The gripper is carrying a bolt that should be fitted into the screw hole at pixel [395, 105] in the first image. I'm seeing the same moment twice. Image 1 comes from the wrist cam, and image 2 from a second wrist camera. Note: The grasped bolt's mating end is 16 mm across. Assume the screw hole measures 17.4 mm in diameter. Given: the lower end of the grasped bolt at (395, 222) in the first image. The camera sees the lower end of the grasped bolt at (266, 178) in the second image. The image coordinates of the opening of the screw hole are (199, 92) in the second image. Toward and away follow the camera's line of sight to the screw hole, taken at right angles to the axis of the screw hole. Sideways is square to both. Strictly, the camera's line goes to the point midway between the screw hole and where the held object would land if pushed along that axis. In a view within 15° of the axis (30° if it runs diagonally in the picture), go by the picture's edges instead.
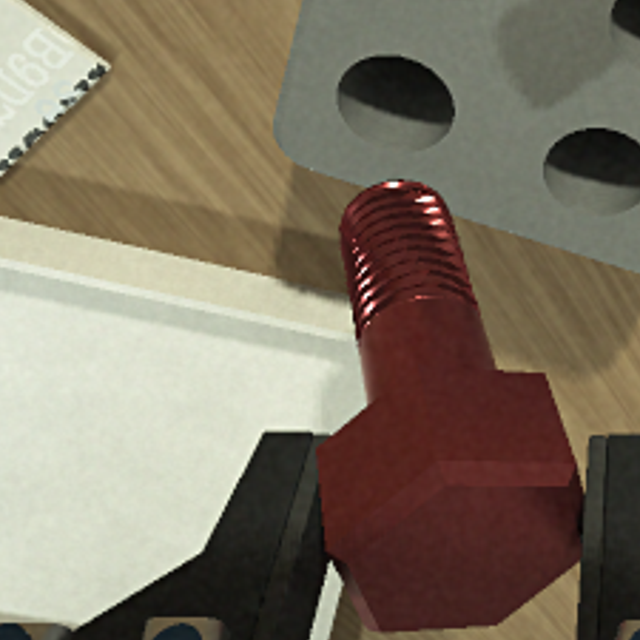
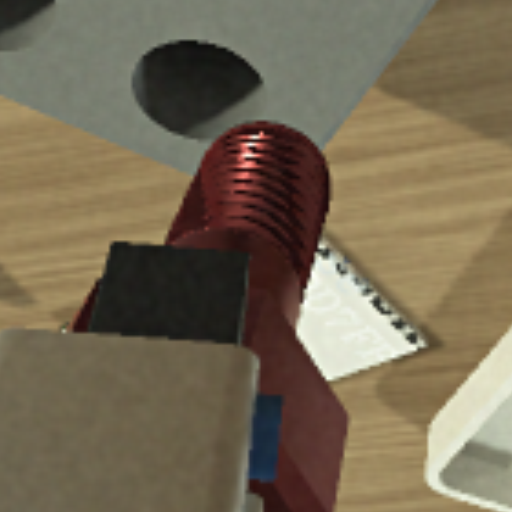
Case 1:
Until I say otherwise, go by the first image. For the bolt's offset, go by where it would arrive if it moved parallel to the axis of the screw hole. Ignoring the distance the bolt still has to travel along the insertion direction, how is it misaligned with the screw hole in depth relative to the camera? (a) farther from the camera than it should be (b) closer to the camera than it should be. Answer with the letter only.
a
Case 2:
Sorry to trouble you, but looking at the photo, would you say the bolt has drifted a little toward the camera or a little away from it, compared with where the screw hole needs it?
away
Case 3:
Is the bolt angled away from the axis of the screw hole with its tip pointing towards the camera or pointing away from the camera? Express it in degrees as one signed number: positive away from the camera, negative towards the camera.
9
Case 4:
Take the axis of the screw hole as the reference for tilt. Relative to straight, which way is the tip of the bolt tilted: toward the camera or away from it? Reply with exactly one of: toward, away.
away
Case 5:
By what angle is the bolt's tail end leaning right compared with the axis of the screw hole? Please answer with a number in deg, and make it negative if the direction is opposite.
17
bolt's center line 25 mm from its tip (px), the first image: (422, 339)
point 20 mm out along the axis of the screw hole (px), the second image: (165, 210)
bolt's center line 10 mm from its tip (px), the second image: (252, 219)
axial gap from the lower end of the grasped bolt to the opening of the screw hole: 14.2 mm
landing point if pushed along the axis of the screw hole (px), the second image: (284, 96)
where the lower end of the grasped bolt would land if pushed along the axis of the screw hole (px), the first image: (414, 163)
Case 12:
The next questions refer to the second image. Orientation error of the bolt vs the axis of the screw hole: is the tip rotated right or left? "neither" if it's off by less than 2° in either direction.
right
